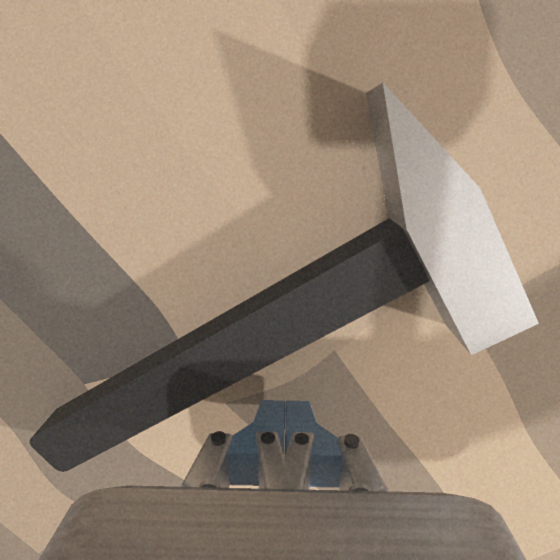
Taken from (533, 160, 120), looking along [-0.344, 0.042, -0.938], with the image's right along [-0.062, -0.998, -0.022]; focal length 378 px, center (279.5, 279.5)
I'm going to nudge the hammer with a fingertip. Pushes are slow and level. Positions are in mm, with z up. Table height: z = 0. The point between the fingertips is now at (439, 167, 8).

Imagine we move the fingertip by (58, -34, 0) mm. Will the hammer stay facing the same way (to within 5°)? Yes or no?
No

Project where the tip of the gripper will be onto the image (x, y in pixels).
(384, 257)

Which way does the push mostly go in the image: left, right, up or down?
up

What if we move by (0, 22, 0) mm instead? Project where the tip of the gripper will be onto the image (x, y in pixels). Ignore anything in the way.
(224, 417)

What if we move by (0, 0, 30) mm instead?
(284, 485)
